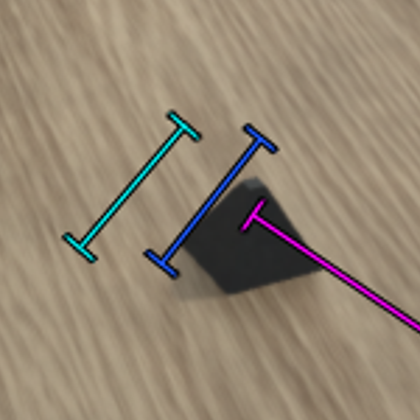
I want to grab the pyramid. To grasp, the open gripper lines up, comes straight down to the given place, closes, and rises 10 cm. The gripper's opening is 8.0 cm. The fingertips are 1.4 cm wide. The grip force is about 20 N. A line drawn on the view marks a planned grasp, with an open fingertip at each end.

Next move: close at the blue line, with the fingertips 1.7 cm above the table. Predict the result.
It slips out of the fingers as they lift.
